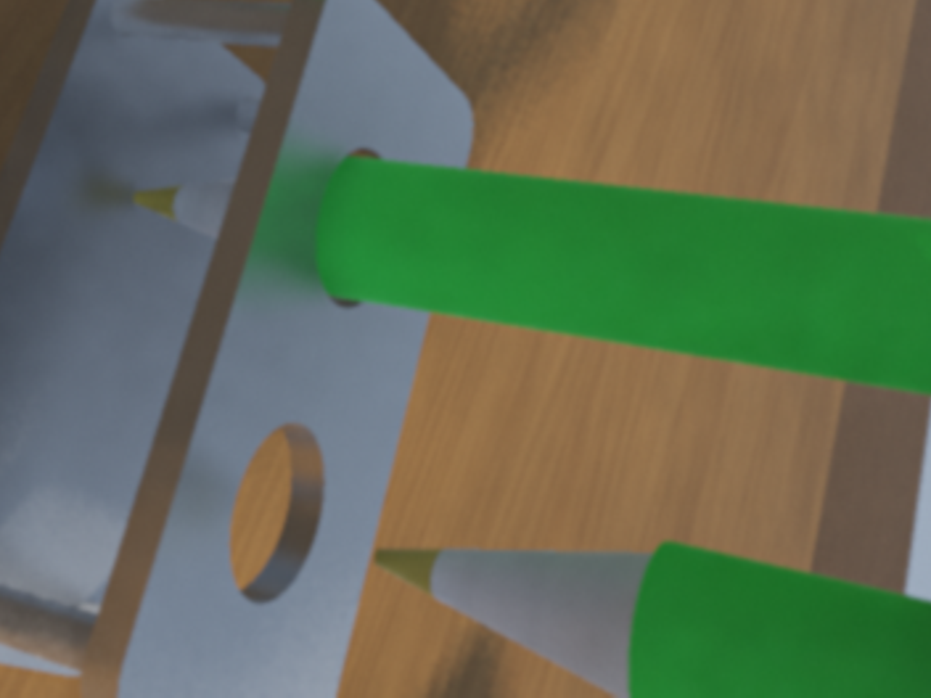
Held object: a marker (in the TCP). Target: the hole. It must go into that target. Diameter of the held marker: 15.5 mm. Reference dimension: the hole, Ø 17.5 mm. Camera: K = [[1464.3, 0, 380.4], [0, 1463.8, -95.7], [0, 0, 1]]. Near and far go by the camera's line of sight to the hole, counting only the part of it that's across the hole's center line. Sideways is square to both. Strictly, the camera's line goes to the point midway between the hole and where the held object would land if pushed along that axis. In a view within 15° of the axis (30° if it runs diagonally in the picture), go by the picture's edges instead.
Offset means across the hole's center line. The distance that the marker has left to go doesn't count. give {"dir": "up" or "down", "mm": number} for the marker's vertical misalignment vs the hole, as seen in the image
{"dir": "down", "mm": 1.8}

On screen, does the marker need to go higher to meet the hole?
Yes

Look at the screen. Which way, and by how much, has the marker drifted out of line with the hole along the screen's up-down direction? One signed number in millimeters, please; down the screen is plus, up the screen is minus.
+1.8 mm

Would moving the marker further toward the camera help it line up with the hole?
Yes

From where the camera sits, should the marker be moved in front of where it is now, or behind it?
in front
